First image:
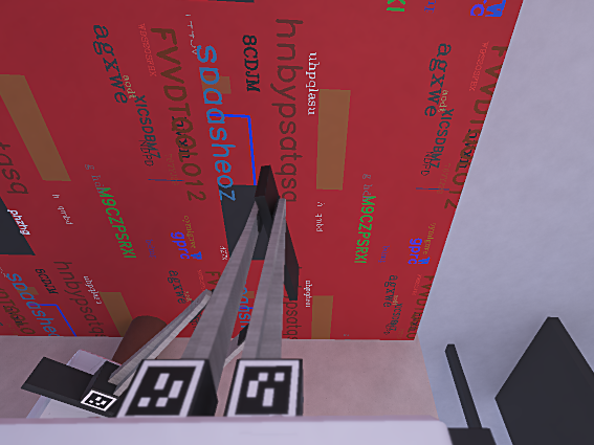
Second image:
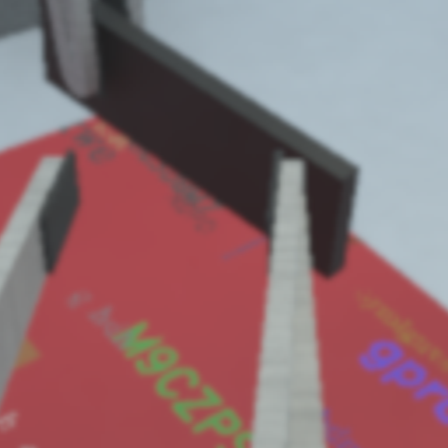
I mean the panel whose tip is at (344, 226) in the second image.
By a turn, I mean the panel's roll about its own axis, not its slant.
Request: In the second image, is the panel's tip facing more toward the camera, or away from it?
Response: toward
